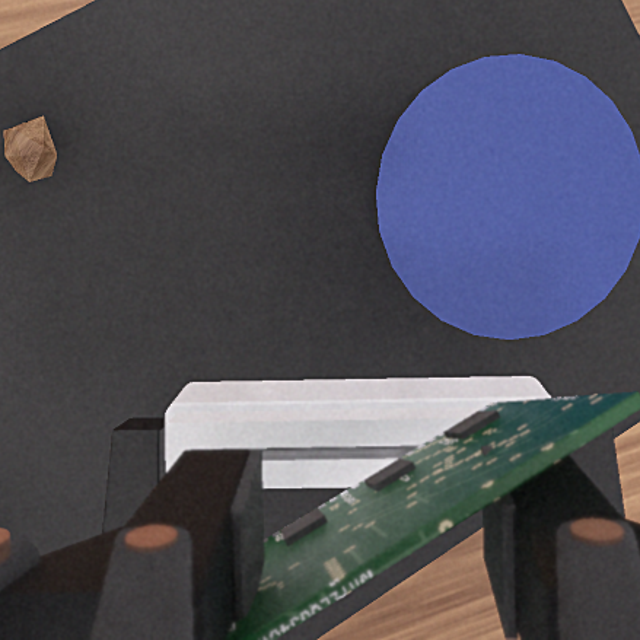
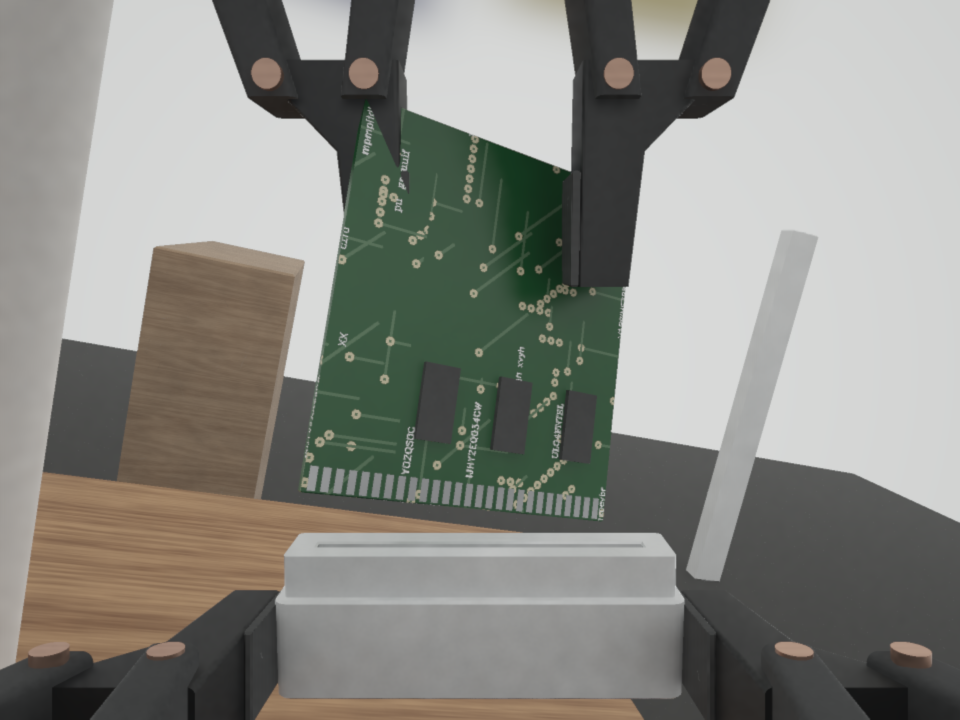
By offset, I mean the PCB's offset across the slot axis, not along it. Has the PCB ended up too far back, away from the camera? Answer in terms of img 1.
Yes
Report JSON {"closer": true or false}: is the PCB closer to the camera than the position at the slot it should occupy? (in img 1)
{"closer": false}
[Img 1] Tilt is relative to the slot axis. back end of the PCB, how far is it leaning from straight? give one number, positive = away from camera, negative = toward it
-15°
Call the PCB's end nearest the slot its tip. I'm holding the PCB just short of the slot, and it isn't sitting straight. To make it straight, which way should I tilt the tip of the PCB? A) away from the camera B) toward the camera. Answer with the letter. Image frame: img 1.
B
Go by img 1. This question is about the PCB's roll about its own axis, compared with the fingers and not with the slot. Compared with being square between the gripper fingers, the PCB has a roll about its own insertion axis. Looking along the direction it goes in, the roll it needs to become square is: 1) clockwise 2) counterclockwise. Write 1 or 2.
1
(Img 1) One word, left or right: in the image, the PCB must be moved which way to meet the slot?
right
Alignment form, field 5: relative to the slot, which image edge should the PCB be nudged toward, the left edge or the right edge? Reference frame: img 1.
Right edge
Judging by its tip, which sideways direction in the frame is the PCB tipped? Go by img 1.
Left
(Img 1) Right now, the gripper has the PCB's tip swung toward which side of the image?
Left
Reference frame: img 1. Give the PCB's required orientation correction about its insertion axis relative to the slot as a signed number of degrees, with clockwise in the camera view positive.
27°
